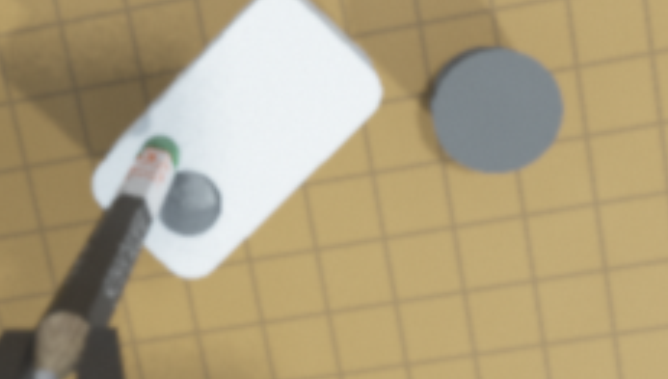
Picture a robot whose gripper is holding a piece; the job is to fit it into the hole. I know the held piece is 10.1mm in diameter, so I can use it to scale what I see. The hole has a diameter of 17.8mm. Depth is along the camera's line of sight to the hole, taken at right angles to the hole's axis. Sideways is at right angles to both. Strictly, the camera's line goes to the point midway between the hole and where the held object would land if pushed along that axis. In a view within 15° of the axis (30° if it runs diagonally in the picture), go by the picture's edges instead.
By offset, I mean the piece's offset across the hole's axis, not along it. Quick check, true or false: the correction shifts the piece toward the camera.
False

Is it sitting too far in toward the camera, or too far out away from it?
Too far in toward the camera

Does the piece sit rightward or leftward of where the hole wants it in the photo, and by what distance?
Leftward, 11 mm

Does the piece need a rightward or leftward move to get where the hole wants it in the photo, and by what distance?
Rightward, 11 mm

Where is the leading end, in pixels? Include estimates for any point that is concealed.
[160, 153]

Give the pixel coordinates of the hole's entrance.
[187, 203]

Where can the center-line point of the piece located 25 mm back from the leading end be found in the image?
[147, 180]

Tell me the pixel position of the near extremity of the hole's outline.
[201, 172]

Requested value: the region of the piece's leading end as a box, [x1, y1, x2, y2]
[144, 137, 177, 169]

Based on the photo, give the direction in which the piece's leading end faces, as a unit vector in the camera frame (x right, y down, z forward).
[0.11, -0.22, 0.97]

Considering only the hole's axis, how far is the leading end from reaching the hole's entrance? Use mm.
7 mm

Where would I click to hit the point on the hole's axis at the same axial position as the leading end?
[185, 211]

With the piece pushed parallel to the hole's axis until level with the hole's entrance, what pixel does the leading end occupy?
[163, 147]
